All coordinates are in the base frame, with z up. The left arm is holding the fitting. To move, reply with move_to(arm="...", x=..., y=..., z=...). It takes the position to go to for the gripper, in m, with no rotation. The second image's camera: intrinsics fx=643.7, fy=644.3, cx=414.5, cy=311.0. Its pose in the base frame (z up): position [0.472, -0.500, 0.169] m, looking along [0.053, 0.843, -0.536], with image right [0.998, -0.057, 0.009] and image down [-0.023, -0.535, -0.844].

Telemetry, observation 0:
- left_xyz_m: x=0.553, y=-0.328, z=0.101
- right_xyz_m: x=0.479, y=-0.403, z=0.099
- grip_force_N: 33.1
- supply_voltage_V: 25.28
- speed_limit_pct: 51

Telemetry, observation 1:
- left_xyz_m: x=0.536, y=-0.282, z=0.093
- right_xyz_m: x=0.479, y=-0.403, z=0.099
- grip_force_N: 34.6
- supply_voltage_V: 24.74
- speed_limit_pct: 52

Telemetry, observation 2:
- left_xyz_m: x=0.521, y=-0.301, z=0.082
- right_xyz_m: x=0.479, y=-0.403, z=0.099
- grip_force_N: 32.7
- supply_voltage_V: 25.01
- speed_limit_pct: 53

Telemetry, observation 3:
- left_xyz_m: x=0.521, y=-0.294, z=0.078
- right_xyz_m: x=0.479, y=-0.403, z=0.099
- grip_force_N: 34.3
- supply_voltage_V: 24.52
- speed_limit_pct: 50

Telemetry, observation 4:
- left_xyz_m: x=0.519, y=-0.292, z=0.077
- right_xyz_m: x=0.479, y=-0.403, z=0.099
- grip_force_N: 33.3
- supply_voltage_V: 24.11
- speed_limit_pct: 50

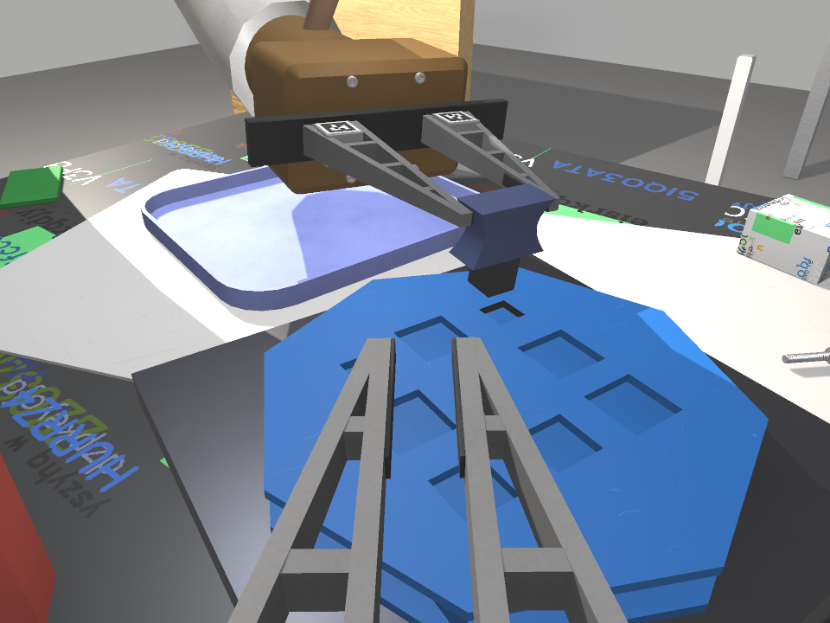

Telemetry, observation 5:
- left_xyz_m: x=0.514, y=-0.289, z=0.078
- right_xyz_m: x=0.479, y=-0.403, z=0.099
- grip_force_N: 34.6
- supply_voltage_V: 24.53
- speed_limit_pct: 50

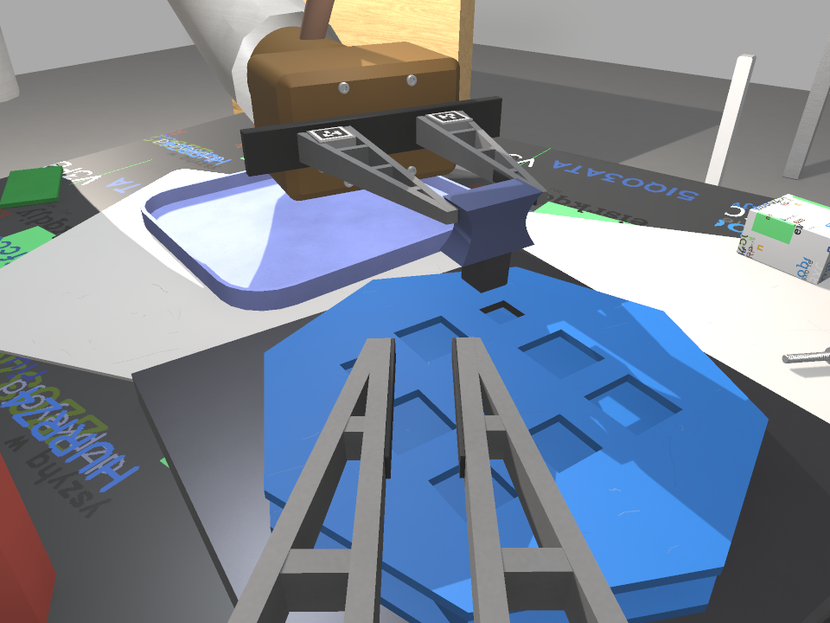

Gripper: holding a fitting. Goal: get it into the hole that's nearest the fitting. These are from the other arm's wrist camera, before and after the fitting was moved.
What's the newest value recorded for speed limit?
50%

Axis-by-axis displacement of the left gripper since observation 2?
x=-0.007, y=0.012, z=-0.004
